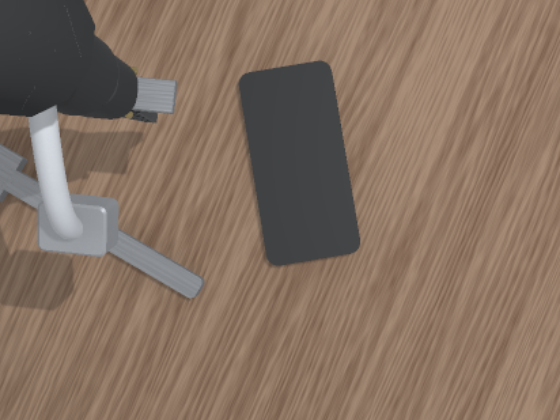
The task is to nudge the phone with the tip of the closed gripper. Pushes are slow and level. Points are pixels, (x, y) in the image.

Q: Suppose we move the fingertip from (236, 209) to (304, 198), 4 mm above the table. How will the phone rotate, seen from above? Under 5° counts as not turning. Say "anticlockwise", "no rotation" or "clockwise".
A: anticlockwise

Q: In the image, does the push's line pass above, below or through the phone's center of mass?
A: Below it

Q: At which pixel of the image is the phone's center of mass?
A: (299, 163)

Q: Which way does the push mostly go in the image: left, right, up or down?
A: right
